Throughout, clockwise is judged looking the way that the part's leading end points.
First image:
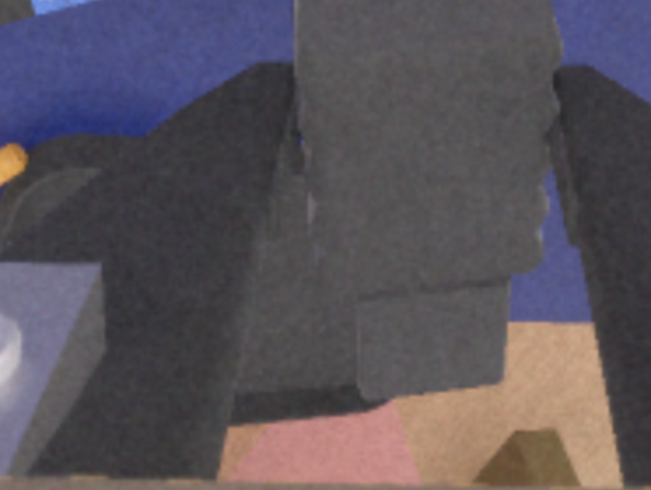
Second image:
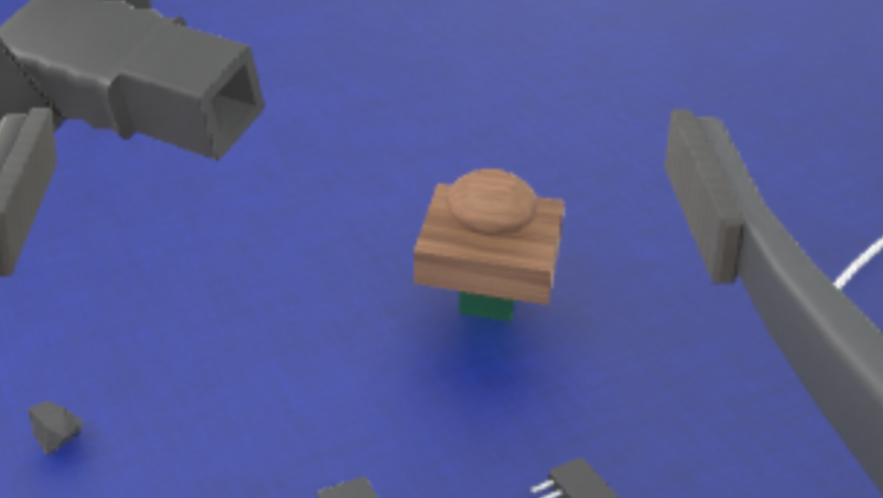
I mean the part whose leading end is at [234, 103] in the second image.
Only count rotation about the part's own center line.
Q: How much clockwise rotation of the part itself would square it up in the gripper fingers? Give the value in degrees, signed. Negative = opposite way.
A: +7
